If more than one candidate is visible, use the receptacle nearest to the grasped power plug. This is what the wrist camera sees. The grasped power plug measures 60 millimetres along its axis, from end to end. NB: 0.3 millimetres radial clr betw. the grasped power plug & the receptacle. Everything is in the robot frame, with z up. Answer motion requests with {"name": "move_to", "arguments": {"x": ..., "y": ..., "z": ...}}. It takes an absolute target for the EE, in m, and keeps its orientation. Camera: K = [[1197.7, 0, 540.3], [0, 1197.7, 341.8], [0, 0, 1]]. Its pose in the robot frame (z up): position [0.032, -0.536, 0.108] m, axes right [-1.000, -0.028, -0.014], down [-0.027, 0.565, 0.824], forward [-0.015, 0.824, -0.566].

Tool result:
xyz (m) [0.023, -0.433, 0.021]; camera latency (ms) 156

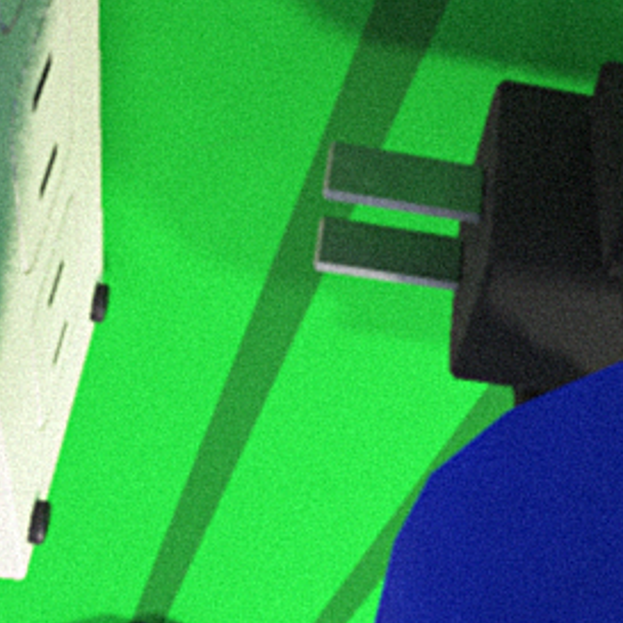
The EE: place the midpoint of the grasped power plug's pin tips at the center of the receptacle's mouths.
{"name": "move_to", "arguments": {"x": 0.048, "y": -0.444, "z": 0.021}}
